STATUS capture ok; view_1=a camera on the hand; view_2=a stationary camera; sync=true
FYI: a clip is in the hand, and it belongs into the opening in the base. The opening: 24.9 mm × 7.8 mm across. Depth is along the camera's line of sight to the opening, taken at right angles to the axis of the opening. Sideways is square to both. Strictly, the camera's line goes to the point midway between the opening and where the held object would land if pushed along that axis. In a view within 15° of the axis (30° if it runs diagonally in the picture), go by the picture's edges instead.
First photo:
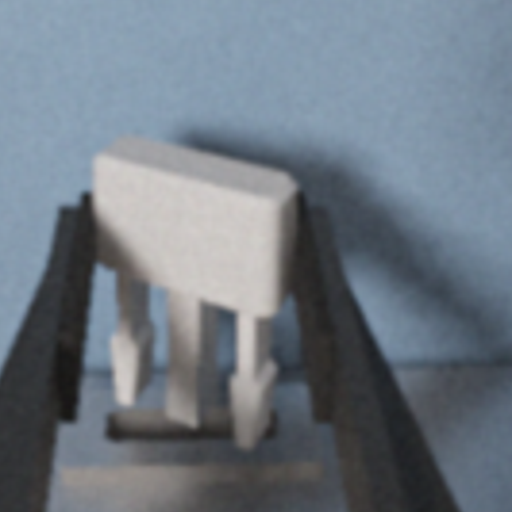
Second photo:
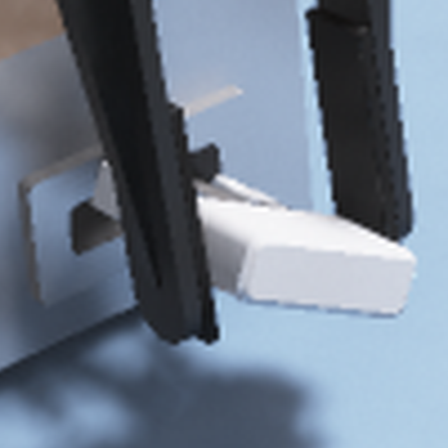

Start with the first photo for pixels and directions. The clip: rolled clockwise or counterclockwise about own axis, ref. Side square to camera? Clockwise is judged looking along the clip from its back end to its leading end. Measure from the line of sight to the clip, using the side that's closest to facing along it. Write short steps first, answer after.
Across its leading end, its midline runs from (127, 388) to (260, 436)
Square to the camera, that would run from (117, 410) to (266, 412)
So it's rolled about 27° clockwise
Answer: Clockwise
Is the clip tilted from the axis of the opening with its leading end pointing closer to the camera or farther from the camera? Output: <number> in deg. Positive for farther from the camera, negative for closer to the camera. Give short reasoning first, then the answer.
If it were straight, the clip would be seen about 57° from end-on
It's seen about 51° from end-on
Its back end leans 57 - 51 = 6° closer to the camera, so its leading end points farther from the camera
Answer: 6
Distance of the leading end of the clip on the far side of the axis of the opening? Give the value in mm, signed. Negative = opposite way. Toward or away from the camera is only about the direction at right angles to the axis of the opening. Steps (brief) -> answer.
The first photo: leading end at (192, 411), opening at (191, 424)
The second photo: leading end at (160, 192), opening at (146, 198)
Let g be the gap along the axis, d the offset away from the first photo's camera, and s the offset to the right in the first photo
s ≈ 0.1 mm
In the first photo it looks 1.6 mm out along the axis: 0.84 g + 0.55 d = 1.6
In the second photo it looks -1.7 mm across the axis (down is positive): 0.67 d + 0.74 s = -1.7
Solving: g = 3.6 mm, d = -2.6 mm
Answer: -2.6
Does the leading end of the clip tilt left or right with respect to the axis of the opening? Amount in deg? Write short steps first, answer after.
Leading end at (192, 411)
30 mm back along its center line: (192, 223)
If it were straight, that would be at (186, 210)
The difference has a component of 5.9 px right
At about 7.39 px/mm, that's 5.9 / 7.39 = 0.8 mm
Its back end leans asin(0.8 / 30) = 2° that way, so its leading end points left
Answer: Left, 2 deg
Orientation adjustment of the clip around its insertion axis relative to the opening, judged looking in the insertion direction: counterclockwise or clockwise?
counterclockwise
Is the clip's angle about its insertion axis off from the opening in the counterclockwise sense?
No.
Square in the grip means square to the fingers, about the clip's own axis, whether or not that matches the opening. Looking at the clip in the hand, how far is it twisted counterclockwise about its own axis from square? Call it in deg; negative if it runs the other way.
-28
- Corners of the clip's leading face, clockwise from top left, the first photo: (138, 375), (269, 422), (251, 450), (116, 401)
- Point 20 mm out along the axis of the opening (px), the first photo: (188, 294)
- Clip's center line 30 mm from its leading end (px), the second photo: (292, 258)
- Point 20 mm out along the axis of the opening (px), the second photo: (237, 256)
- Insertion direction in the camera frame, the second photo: [-0.65, -0.33, 0.68]
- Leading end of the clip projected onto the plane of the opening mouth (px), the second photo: (144, 181)
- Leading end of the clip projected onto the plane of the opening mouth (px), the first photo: (192, 435)
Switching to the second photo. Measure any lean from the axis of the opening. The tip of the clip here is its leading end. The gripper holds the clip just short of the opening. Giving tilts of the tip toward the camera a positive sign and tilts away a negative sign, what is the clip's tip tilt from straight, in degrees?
-6°
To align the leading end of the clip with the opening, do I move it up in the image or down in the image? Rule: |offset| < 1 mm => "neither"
Down
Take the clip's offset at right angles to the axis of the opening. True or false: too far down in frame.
False
